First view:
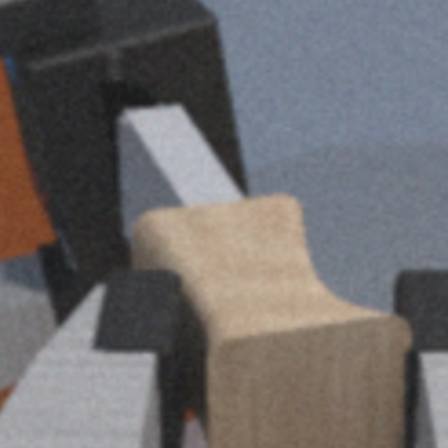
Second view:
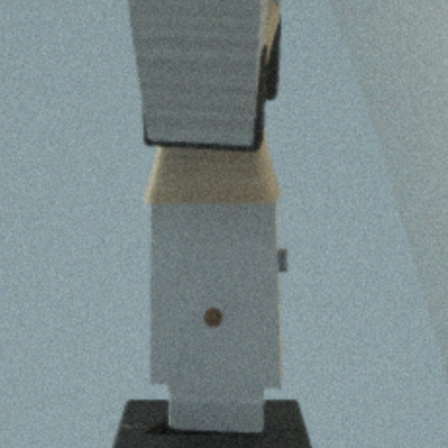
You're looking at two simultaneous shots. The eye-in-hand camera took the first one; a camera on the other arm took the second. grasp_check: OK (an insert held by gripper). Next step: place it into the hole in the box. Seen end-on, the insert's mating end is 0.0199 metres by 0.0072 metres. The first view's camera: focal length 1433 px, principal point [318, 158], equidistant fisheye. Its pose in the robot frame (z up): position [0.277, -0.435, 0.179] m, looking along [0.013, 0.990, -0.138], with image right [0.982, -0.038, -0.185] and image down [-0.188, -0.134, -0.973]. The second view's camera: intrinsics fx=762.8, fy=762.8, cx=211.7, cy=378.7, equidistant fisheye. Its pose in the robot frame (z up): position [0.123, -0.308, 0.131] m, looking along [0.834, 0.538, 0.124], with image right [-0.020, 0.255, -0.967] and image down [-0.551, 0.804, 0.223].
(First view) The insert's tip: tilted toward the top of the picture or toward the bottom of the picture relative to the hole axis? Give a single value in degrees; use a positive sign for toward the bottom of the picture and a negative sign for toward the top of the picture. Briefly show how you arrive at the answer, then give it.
Tip at [142, 172]
50 mm back along its center line: [225, 301]
If it were straight, that would be at [230, 305]
The difference has a component of 4.5 px toward the top of the picture
At about 7.22 px/mm, that's 4.5 / 7.22 = 0.6 mm
Its tail end leans asin(0.6 / 50) = 1° that way, so its tip points toward the bottom of the picture
Final answer: 1

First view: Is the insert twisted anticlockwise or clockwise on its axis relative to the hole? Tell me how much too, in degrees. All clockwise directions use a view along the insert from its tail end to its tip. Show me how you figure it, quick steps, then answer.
Across its tip, its midline runs from [120, 175] to [163, 170]
Matched to the hole, that would run from [121, 178] to [163, 167]
So it's rolled about 9° clockwise
Final answer: Clockwise, 9°

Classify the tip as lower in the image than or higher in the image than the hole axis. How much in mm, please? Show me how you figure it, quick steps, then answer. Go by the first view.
Tip at [142, 172], hole at [135, 140]
Gap along the axis ≈ 0.3 mm
Pushed straight in, it lands at [141, 172]
Its miss has a component of 32.6 px toward the bottom of the picture
Scale that way ≈ 6.06 px/mm
Offset = 32.6 / 6.06 = 5.4 mm
Final answer: Lower, 5.4 mm
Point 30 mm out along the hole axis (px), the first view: [183, 208]
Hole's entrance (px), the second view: [192, 425]
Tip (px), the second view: [218, 424]
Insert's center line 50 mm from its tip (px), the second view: [215, 184]
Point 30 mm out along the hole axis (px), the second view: [191, 286]
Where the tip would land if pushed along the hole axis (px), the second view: [218, 425]
